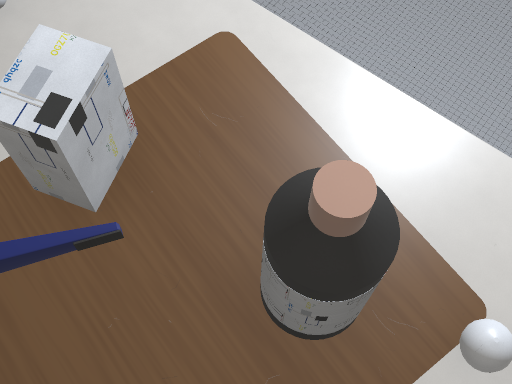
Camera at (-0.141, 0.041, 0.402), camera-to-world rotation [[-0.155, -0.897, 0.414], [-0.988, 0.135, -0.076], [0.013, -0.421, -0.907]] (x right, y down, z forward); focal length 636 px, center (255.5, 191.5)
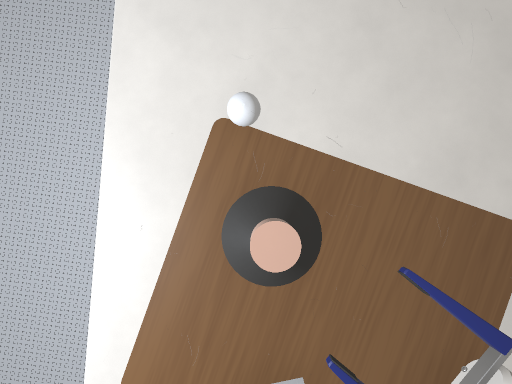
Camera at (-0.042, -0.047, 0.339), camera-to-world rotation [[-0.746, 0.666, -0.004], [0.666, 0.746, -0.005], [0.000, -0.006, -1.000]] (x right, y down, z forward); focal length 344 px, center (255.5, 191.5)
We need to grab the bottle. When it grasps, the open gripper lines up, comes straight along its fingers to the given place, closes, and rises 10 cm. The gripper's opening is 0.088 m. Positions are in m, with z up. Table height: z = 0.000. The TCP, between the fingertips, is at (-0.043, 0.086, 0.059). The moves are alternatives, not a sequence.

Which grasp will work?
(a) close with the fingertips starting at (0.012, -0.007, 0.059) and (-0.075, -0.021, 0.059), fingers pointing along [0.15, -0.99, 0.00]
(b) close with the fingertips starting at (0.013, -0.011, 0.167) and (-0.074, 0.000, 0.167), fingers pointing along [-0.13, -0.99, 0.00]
(a)
